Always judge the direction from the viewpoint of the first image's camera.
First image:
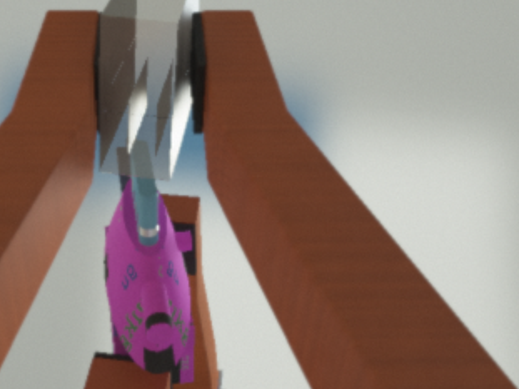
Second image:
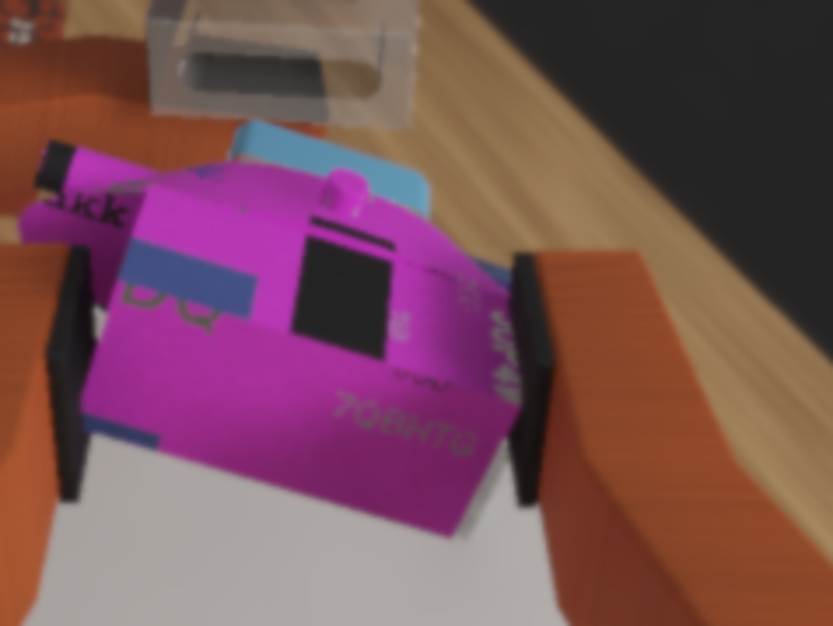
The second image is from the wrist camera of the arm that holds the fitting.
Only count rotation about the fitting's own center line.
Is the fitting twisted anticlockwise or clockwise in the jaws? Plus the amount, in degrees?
17° anticlockwise
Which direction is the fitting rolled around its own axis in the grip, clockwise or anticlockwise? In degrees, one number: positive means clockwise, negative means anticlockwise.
-17
